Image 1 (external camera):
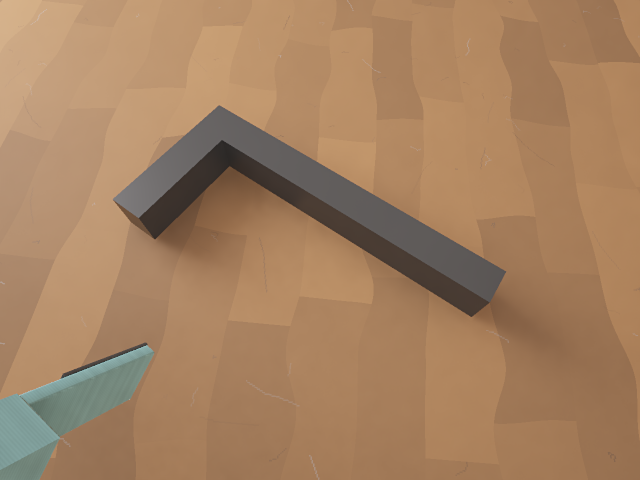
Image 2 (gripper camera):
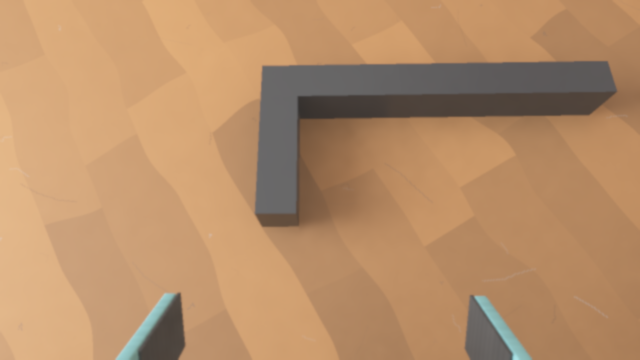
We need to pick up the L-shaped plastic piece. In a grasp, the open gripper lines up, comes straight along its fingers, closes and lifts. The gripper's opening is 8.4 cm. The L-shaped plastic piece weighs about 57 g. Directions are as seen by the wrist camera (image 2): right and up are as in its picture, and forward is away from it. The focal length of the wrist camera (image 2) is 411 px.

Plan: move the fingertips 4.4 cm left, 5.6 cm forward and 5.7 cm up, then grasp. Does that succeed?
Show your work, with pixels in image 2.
Open fingertips: (125, 144) and (319, 145)
Their height above the table: 1.0 cm
Way in: clear.
The fingers overlap it by 1.8 cm from their tips.
Width at the pads: 1.6 cm
Once gripped, the pads press on it head-on.
Weight: about 57 g
Center of mass: (394, 108)
The pads can hold that.
Answer: Yes

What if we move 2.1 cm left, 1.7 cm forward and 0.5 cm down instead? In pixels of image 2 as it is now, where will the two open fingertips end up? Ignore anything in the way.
(139, 316) and (387, 318)

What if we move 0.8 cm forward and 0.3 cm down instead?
(191, 318) and (457, 321)

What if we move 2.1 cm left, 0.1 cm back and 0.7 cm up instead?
(111, 298) and (396, 300)
